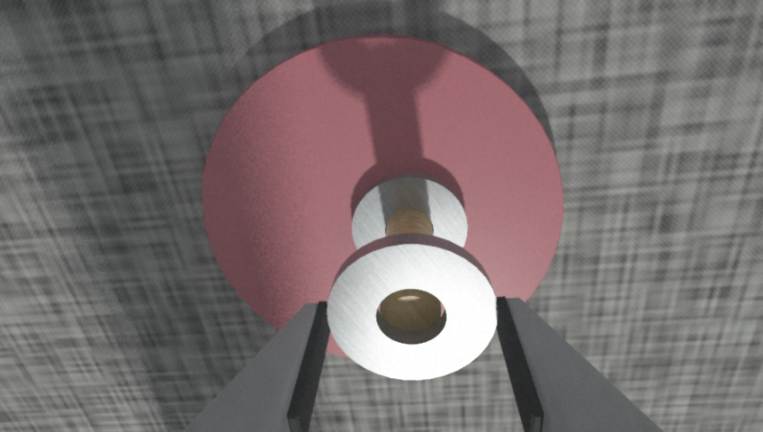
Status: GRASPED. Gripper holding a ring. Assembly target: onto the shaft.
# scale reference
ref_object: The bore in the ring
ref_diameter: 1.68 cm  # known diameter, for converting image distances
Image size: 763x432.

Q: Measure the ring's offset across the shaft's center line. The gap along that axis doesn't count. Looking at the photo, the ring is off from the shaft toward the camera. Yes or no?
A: Yes
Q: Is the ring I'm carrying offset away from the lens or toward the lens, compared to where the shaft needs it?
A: It's offset toward the lens.
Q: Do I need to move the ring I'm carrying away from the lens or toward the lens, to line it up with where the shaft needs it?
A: I need to move it away from the lens.
